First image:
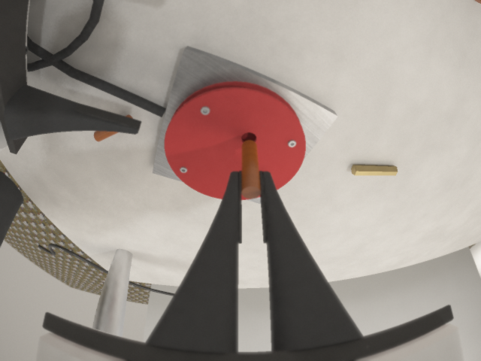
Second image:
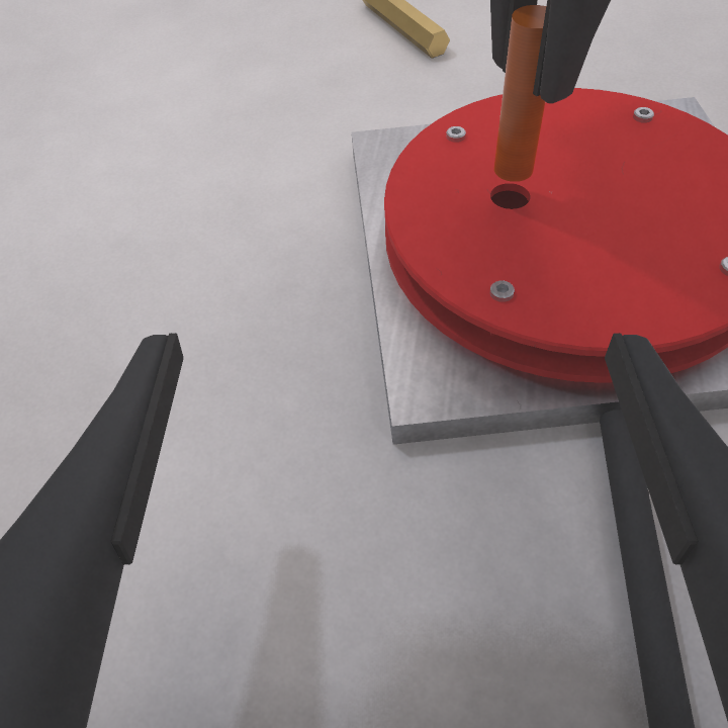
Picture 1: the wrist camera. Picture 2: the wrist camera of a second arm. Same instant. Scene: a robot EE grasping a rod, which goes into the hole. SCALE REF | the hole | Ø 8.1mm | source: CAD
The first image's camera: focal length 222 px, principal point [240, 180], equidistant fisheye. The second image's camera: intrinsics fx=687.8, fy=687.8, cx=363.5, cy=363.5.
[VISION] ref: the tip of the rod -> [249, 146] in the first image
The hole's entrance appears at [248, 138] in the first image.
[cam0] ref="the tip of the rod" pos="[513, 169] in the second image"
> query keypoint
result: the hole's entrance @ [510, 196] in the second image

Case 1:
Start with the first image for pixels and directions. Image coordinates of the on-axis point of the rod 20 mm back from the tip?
[250, 175]
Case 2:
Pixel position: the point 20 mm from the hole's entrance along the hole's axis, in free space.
[250, 164]
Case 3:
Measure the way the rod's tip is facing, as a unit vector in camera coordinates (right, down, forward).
[0.00, -0.73, 0.69]
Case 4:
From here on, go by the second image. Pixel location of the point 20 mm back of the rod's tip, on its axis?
[527, 74]
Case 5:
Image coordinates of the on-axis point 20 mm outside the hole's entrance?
[523, 108]
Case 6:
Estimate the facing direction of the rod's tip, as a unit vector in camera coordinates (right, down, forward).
[0.05, 0.60, 0.80]
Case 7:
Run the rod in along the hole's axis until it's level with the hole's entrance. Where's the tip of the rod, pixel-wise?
[509, 196]
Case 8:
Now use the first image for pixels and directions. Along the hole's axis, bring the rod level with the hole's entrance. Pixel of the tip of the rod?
[248, 138]
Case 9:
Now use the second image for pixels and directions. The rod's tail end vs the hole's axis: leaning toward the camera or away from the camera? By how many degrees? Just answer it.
0 degrees
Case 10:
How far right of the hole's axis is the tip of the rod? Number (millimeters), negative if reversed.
0
